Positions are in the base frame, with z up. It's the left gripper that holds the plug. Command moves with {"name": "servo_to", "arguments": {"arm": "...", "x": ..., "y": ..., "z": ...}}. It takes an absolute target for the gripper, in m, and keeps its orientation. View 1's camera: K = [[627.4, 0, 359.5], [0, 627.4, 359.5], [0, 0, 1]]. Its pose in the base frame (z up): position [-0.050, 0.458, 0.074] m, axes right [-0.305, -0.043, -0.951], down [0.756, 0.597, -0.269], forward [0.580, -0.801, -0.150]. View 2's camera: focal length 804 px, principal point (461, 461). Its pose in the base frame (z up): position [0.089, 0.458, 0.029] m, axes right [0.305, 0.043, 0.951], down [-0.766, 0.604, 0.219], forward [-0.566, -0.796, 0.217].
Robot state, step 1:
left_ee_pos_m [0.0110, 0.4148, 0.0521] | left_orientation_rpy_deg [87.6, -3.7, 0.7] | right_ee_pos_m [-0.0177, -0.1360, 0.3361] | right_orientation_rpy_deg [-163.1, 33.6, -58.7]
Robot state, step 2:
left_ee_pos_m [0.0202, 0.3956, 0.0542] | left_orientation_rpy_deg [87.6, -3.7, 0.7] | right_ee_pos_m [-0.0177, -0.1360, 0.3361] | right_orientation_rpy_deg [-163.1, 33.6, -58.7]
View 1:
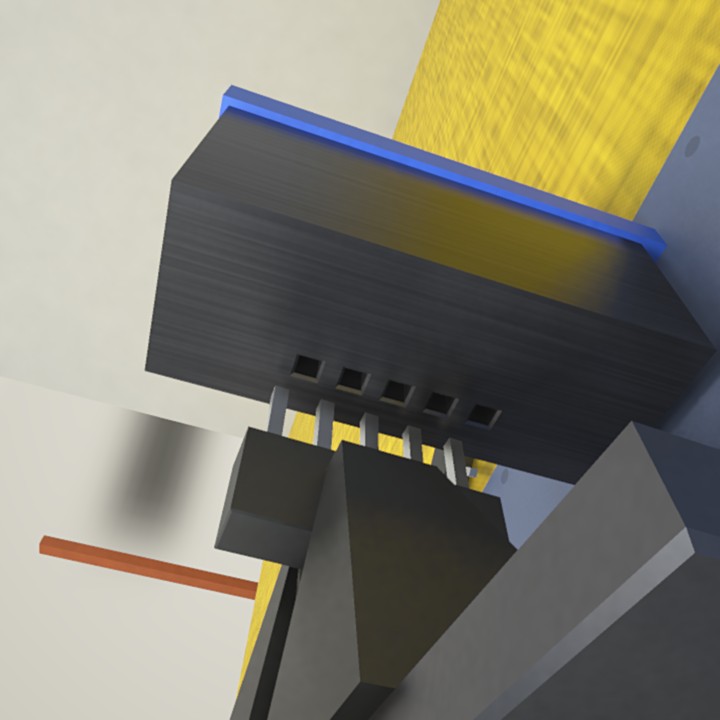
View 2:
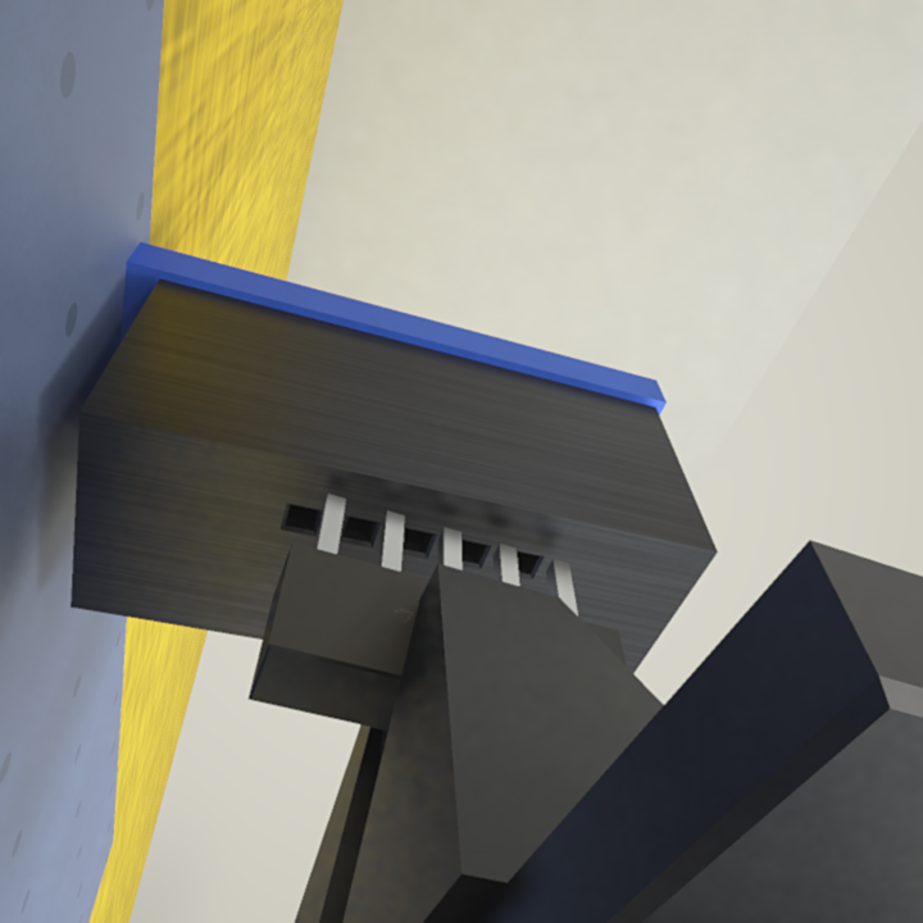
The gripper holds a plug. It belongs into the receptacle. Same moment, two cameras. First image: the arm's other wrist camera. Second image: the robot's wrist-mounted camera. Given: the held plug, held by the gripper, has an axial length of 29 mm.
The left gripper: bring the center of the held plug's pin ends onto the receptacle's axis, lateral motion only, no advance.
{"name": "servo_to", "arguments": {"arm": "left", "x": 0.0153, "y": 0.3956, "z": 0.0508}}
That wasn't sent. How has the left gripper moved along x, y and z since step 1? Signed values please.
[0.0092, -0.0192, 0.0021]
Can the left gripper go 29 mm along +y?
{"name": "servo_to", "arguments": {"arm": "left", "x": 0.0202, "y": 0.4246, "z": 0.0542}}
